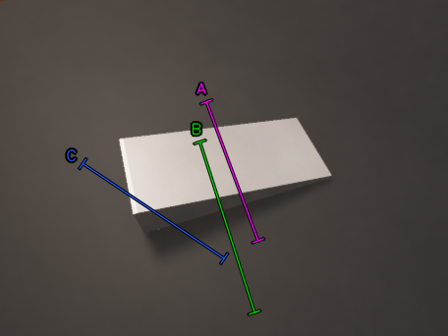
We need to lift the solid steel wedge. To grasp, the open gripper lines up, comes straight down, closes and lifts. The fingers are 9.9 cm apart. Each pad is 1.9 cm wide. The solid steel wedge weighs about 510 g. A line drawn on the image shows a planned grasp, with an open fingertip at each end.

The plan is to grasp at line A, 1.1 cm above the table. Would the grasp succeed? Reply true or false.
true
